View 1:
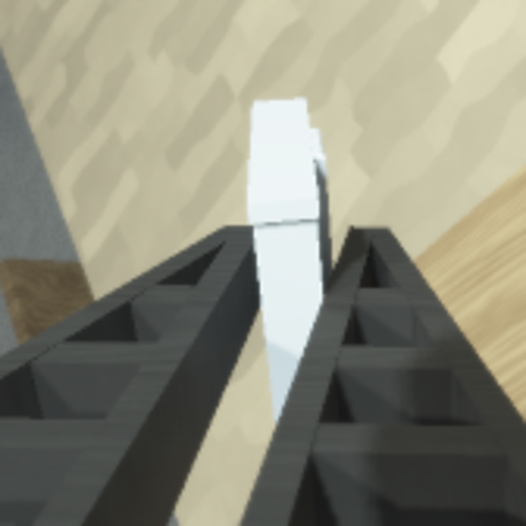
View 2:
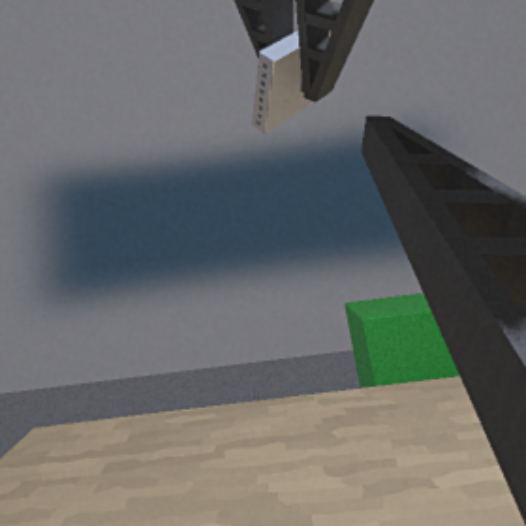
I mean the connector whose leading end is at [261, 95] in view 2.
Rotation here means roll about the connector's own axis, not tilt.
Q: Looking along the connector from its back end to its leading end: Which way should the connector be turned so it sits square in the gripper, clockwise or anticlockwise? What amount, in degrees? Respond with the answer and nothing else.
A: 13° clockwise
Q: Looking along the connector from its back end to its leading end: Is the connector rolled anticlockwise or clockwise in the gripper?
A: Anticlockwise
